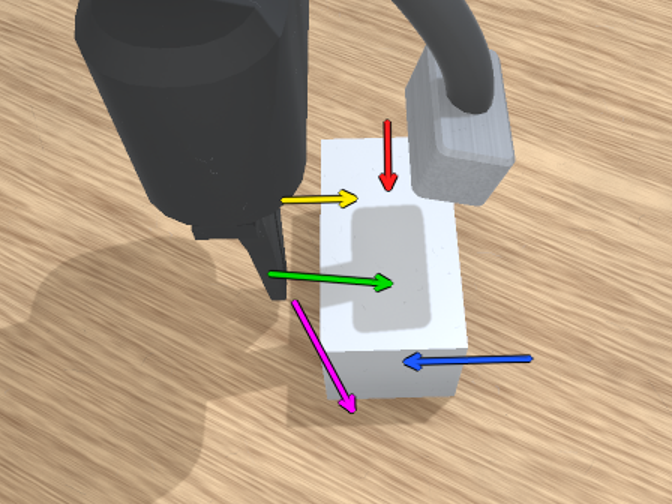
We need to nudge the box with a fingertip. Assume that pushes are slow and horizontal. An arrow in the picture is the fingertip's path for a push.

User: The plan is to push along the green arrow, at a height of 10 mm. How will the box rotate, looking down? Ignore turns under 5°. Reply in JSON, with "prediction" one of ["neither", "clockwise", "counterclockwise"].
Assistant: {"prediction": "neither"}
